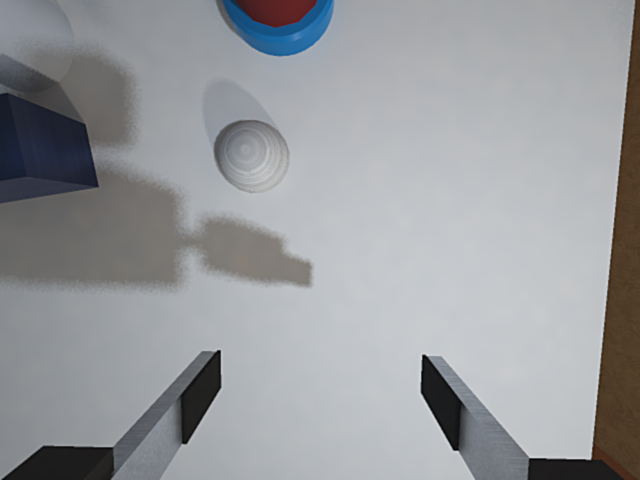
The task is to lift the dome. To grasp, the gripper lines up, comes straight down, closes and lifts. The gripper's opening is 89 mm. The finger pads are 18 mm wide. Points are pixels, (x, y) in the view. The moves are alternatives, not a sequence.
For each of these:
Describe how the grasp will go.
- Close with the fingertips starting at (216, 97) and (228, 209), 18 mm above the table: It slips out of the fingers as they lift.
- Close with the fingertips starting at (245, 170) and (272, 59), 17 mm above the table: A finger hits the dome on the way in.
